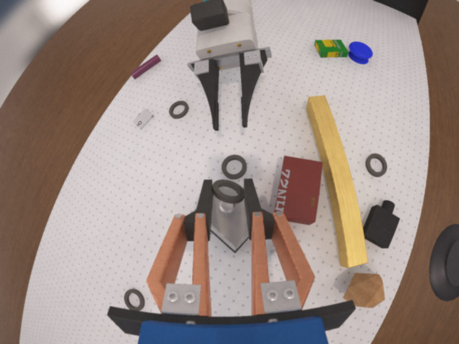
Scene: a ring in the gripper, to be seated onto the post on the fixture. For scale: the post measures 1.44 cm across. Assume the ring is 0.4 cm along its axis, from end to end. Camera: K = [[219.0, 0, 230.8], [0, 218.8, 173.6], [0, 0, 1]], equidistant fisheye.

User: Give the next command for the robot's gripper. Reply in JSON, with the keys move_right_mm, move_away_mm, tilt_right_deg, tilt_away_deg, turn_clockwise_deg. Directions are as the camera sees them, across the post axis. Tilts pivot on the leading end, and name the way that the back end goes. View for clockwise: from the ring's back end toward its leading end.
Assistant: {"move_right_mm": -0.8, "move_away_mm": -7.5, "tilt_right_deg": -18, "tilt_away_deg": -30, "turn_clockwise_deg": 0}
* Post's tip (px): (227, 204)
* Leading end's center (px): (227, 193)
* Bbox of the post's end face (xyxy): [221, 199, 233, 210]
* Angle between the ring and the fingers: 89 degrees
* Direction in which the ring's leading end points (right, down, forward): [-0.28, 0.83, 0.47]
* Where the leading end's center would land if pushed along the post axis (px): (227, 197)
